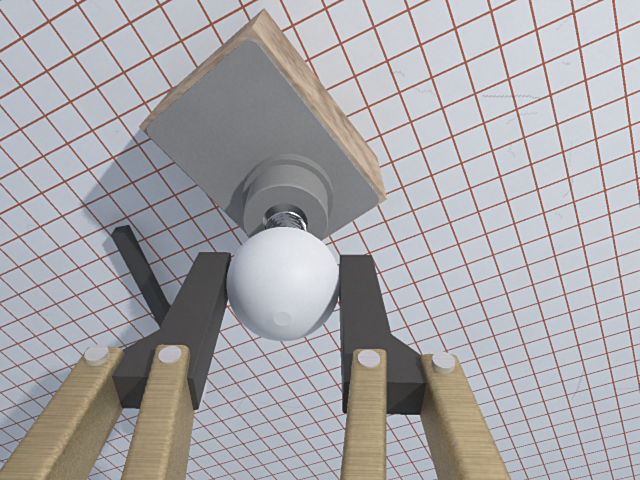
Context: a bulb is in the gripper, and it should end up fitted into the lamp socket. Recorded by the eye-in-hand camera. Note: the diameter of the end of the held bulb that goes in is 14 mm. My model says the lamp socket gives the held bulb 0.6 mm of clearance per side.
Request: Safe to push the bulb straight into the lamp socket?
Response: Not yet. Tilt the bulb's back end 5 deg away from the viewer, pivoting on its leading end. Then guide it straight in.
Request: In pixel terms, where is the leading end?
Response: [285, 228]
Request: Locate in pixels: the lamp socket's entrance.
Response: [285, 223]
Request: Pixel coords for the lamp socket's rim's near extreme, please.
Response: [287, 203]
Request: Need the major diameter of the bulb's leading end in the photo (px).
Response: 41 px
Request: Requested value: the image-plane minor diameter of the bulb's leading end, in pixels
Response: 36 px
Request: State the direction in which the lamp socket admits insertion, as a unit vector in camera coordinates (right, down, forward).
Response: [0.01, -0.55, 0.83]
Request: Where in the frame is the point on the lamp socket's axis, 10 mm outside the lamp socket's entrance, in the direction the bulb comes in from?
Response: [283, 239]
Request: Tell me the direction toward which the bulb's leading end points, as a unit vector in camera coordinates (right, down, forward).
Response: [-0.04, -0.48, 0.88]
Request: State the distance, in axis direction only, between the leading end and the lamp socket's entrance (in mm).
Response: 3.5 mm
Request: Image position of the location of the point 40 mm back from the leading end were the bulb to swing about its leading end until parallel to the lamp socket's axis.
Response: [276, 310]
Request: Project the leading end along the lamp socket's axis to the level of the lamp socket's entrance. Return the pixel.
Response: [286, 223]
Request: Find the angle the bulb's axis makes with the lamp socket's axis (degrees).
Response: 5 deg
